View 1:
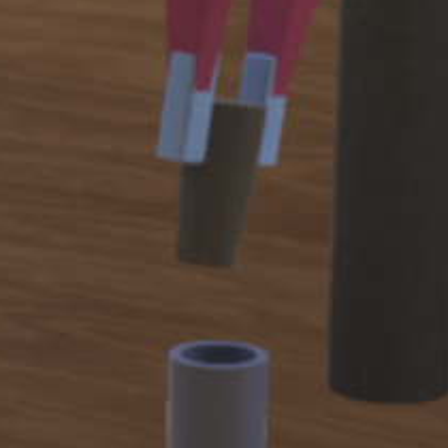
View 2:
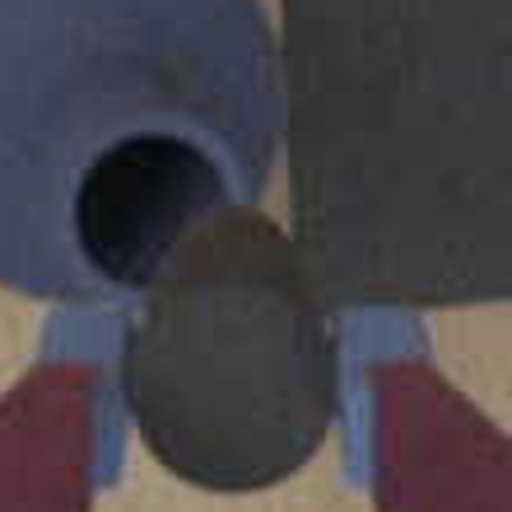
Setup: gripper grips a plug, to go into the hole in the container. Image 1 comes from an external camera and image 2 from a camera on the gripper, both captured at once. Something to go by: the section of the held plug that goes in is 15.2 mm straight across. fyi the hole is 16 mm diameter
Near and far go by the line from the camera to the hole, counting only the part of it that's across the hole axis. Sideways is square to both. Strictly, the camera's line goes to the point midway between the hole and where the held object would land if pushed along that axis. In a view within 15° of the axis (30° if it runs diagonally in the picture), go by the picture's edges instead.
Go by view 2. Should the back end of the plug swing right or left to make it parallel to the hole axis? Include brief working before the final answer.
Tip at [233, 270]
30 mm back along its center line: [233, 375]
If it were straight, that would be at [302, 377]
The difference has a component of 58.2 px left
At about 12.97 px/mm, that's 58.2 / 12.97 = 4.5 mm
Its back end leans asin(4.5 / 30) = 9° that way, so its tip points right
Final answer: Right
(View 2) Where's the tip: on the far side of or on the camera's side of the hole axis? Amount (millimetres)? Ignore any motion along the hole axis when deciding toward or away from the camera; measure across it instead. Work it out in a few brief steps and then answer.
View 2: tip at [233, 270], hole at [151, 211]
View 1: tip at [204, 263], hole at [218, 354]
Let g be the gap along the axis, d the offset away from view 2's camera, and s the offset to the right in view 2
s ≈ 3.8 mm
In view 2 it looks 8.4 mm out along the axis: 0.28 g + 0.96 d - 0.03 s = 8.4
In view 1 it looks 18.6 mm out along the axis: 0.96 g + 0.04 d - 0.27 s = 18.6
Solving: g = 20.3 mm, d = 2.9 mm
Final answer: 2.9 mm to the far side
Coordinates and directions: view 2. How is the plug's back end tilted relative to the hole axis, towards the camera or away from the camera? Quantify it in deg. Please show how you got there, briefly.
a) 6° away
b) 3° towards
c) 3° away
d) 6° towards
Tip at [233, 270]
30 mm back along its center line: [233, 375]
If it were straight, that would be at [302, 377]
The difference has a component of 37.7 px towards the camera
At about 12.37 px/mm, that's 37.7 / 12.37 = 3.0 mm
Its back end leans asin(3.0 / 30) = 6° that way, so its tip points away from the camera
Final answer: d
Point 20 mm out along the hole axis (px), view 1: [220, 260]
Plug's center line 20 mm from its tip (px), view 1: [218, 166]
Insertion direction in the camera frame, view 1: [0.02, 0.97, 0.26]
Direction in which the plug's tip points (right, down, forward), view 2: [0.00, 0.00, 1.00]
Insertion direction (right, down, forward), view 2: [-0.18, -0.01, 0.98]
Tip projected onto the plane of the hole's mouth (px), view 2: [197, 214]
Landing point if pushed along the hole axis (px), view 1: [202, 358]
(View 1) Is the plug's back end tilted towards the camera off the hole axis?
No
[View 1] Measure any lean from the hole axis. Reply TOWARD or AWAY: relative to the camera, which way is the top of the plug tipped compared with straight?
AWAY
